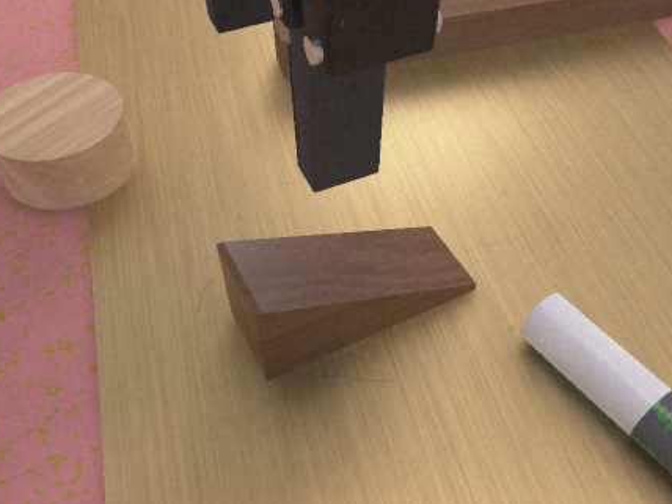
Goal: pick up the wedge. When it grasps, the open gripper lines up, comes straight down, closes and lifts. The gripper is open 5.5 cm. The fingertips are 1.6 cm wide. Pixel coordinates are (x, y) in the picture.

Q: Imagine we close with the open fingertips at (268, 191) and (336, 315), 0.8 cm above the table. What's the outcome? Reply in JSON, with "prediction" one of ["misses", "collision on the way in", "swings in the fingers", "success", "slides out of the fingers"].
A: {"prediction": "collision on the way in"}
